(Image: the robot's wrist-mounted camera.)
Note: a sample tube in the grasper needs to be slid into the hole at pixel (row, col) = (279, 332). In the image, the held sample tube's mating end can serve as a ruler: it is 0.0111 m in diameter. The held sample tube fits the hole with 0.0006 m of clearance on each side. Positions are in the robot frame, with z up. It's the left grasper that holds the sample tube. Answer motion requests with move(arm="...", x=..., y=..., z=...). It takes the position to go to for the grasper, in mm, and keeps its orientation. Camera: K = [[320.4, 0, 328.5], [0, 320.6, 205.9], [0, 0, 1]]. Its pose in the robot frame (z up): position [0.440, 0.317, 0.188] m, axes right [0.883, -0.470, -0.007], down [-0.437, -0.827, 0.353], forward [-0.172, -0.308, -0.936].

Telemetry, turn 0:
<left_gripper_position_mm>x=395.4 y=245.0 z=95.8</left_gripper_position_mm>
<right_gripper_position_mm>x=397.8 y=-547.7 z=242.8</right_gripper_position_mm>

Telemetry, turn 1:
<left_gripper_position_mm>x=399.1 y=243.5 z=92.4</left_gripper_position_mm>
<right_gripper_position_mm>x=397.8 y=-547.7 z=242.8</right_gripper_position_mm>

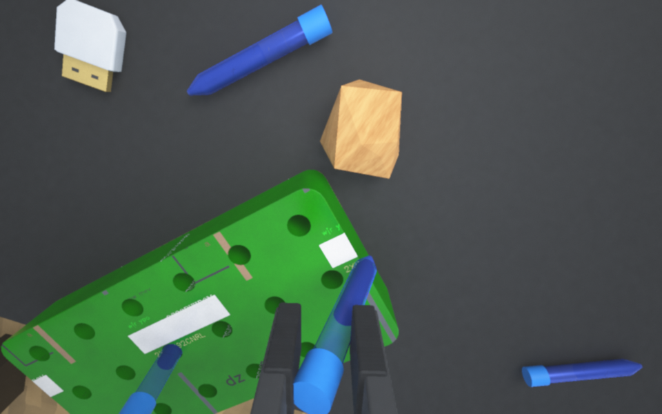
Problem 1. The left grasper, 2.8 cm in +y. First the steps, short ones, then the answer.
Now at x=399.1 y=243.5 z=92.4
Move by x=0.0 y=28.0 z=0.0
x: 399.1 + 0.0 = 399.1
y: 243.5 + 28.0 = 271.5
z: 92.4 + 0.0 = 92.4
Answer: move(arm="left", x=399.1, y=271.5, z=92.4)
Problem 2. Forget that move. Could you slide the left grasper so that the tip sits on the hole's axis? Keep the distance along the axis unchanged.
move(arm="left", x=374.5, y=238.5, z=92.4)
